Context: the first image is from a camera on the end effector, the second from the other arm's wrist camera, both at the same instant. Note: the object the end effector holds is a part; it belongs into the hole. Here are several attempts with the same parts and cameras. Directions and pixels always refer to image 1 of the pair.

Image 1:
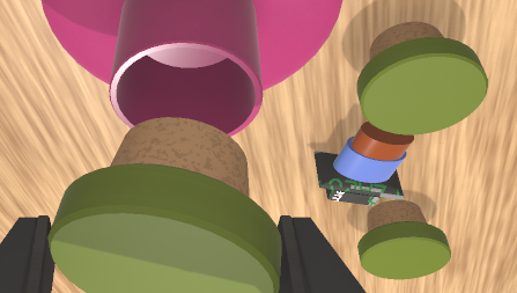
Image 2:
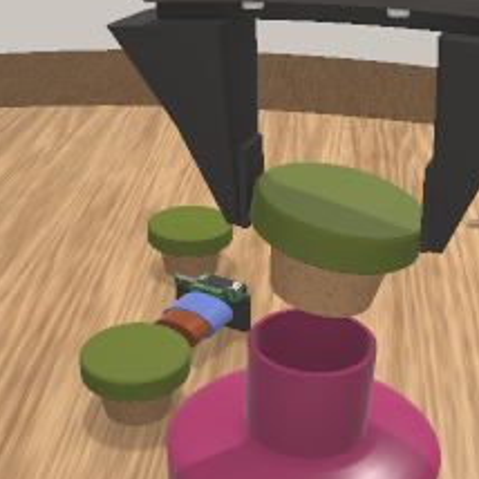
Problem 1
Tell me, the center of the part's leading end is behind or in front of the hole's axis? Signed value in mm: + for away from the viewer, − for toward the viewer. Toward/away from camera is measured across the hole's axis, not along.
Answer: 5.6
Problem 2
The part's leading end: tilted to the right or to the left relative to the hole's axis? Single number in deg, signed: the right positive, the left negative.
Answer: 7.9
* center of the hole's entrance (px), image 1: (185, 99)
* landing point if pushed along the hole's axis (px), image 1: (185, 114)

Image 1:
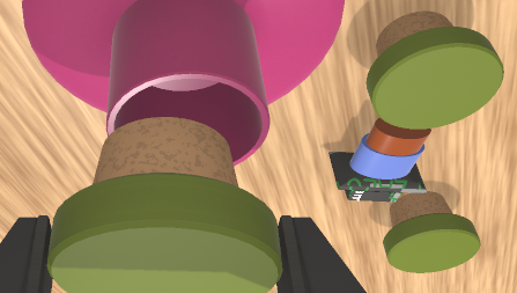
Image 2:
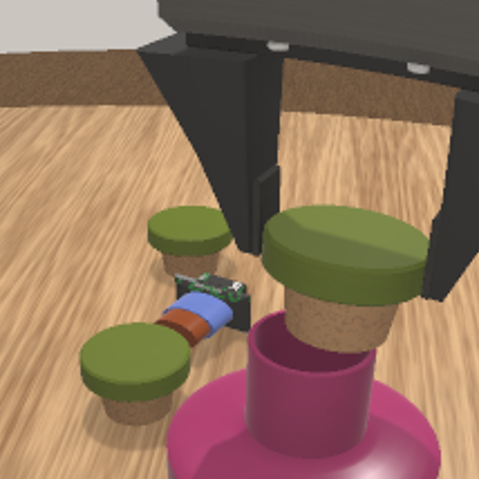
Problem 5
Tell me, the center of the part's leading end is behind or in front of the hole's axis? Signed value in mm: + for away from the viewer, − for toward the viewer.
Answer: 5.5
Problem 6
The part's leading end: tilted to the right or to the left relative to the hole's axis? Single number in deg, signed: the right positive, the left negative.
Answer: 1.6
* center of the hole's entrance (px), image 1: (187, 130)
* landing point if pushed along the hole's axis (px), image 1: (165, 145)

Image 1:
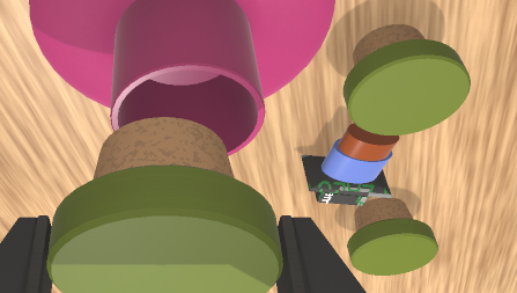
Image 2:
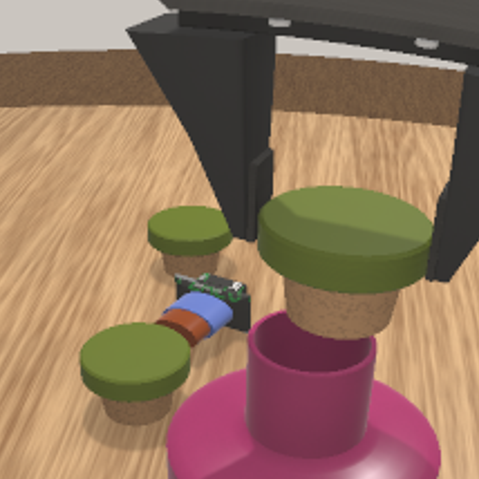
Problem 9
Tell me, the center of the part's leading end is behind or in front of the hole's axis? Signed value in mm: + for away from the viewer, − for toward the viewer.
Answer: 2.8
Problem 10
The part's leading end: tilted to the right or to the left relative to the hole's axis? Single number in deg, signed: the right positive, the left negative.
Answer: 0.4
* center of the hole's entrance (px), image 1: (187, 120)
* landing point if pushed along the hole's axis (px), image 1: (162, 128)

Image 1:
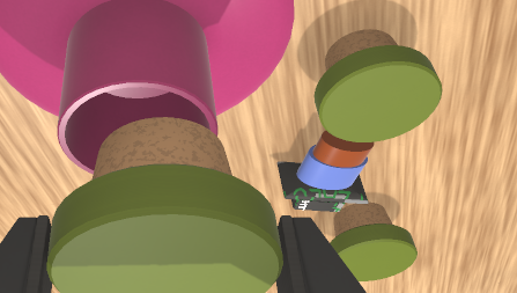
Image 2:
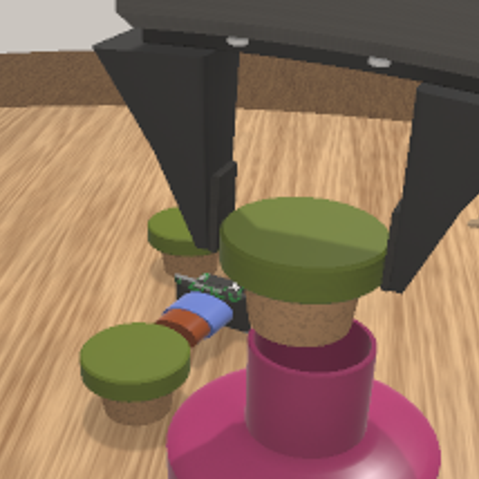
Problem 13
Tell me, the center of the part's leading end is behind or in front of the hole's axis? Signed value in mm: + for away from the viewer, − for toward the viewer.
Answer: 4.5
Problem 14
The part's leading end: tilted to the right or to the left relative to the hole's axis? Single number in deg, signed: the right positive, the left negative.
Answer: 0.5
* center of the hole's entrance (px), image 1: (137, 137)
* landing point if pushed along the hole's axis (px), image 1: (161, 148)
